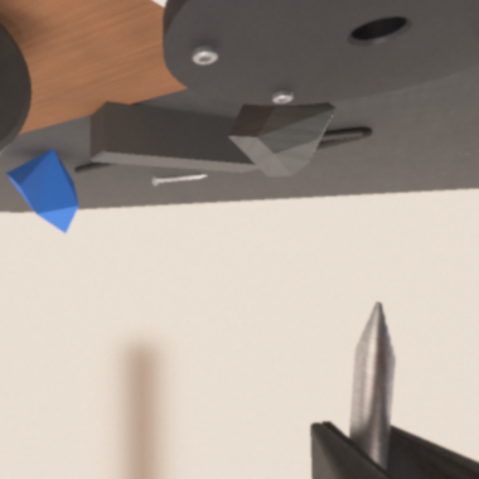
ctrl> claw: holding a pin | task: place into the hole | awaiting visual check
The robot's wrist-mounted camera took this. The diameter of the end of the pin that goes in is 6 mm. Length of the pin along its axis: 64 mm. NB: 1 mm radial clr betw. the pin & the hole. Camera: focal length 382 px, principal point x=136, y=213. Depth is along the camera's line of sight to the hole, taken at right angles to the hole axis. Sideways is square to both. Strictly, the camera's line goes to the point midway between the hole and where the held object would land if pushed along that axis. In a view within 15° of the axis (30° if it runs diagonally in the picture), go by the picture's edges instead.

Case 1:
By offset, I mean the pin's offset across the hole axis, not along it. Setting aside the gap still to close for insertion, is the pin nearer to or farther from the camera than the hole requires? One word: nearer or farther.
farther

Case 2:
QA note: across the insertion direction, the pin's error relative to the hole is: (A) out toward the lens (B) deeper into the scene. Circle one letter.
B

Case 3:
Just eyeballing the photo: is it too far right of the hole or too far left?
It's too far left.

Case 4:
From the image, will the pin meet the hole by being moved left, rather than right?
No

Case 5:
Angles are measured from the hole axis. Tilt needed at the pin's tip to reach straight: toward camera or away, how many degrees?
Away, 9°

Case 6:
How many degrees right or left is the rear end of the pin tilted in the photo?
6° left.

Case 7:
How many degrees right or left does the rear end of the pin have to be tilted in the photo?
6° right.
